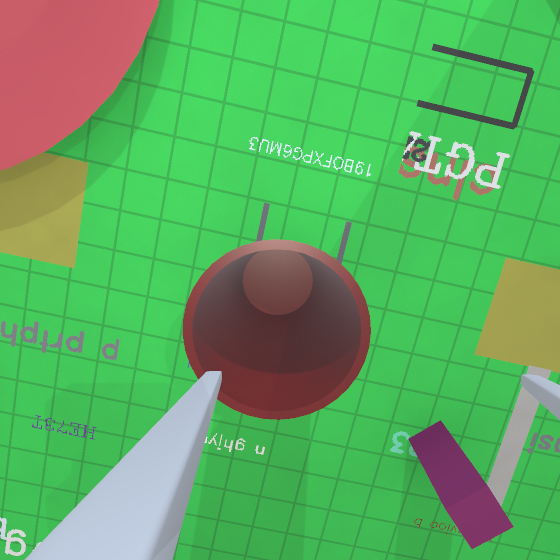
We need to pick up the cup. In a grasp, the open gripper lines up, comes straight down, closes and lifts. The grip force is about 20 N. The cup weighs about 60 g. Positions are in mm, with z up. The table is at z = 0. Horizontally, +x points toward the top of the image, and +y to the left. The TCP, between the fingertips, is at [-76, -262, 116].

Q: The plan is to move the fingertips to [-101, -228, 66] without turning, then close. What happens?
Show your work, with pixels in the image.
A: Open fingertips: [163, 382] and [380, 385]
Their height above the table: 66 mm
Way in: clear.
The fingers overlap it by 34 mm from their tips.
They only catch its edge, so the first finger pushes it aside.
Answer: A finger catches its edge, and pushes it aside.
